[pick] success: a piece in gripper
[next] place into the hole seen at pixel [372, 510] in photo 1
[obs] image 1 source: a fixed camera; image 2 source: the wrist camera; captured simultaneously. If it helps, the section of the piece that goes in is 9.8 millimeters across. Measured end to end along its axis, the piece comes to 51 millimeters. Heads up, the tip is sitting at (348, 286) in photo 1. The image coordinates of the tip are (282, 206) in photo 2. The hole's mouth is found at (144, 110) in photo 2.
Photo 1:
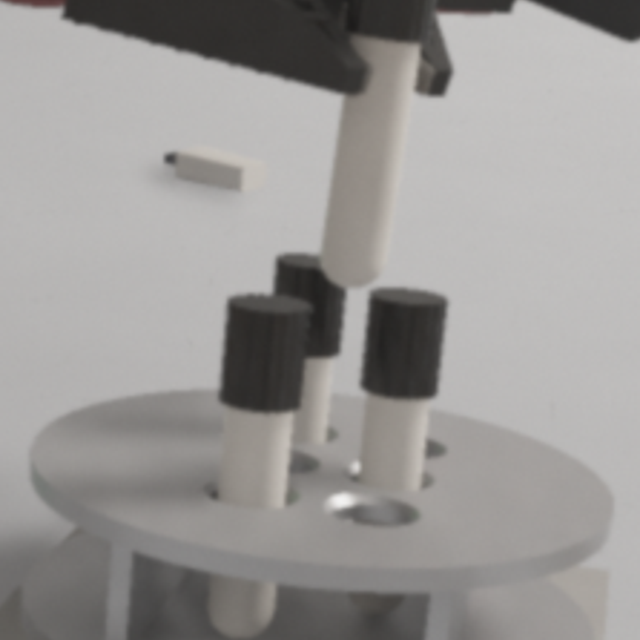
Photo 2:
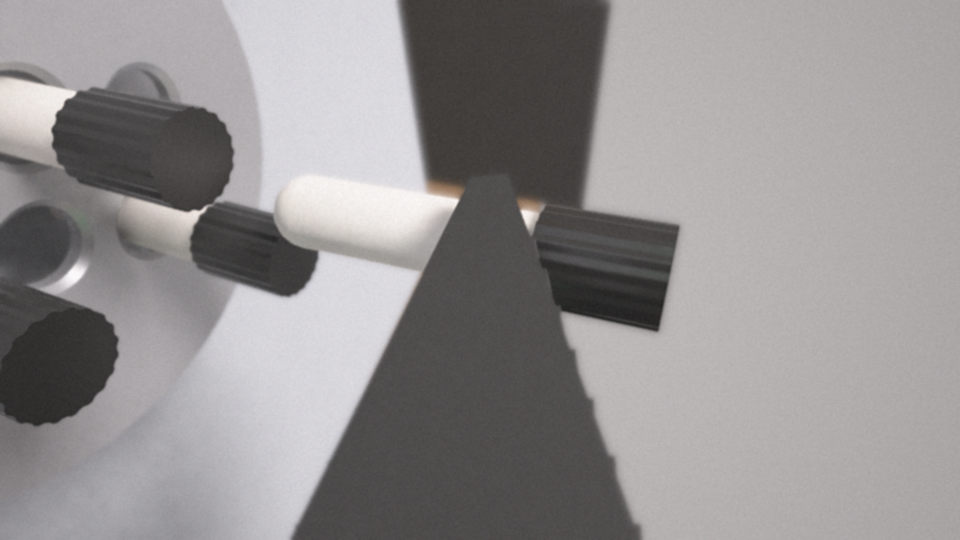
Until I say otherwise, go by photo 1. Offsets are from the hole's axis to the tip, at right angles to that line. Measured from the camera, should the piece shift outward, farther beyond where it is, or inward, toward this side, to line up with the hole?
Inward

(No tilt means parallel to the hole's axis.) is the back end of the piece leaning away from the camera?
no

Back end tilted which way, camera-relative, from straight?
Toward the camera.

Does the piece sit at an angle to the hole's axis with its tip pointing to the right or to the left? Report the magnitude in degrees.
3° left

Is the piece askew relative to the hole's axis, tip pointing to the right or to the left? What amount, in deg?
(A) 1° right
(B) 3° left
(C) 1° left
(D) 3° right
B

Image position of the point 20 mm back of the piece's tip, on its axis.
(369, 151)

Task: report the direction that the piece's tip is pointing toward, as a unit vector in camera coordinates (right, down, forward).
[-0.15, 0.95, 0.27]

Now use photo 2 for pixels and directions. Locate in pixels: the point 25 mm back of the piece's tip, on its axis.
(450, 238)

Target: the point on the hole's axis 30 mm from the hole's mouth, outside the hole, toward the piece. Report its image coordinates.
(303, 143)

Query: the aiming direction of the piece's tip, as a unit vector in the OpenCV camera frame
[-0.94, -0.19, 0.30]

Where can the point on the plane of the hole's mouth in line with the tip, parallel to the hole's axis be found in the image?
(114, 163)

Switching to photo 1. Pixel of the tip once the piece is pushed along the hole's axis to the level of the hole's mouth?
(328, 490)
